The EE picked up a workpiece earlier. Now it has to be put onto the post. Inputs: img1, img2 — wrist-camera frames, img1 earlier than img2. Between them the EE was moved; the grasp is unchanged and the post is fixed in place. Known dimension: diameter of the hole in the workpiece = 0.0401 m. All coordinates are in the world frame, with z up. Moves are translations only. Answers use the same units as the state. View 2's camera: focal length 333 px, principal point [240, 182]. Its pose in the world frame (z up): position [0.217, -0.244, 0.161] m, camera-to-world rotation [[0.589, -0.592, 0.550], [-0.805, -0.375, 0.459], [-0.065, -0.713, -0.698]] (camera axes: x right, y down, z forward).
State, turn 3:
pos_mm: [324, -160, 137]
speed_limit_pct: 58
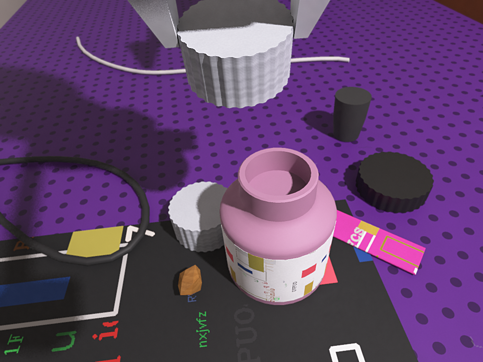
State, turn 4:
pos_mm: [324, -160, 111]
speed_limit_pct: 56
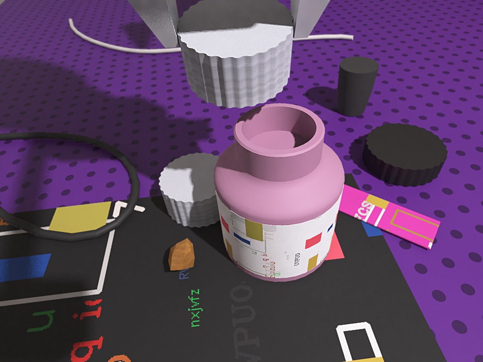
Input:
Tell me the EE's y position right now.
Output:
-160 mm

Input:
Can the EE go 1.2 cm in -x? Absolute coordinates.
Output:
[312, -160, 111]

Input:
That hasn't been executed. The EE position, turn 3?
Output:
[324, -160, 137]
